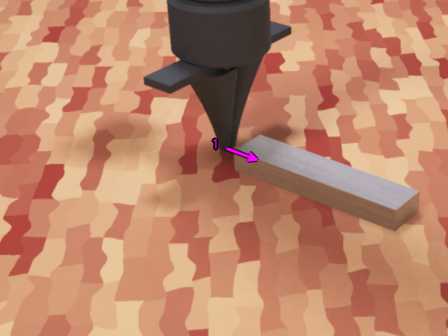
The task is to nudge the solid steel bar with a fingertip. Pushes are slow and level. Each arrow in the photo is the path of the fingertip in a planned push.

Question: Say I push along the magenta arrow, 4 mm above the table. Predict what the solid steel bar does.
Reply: It slides along with almost no turn.
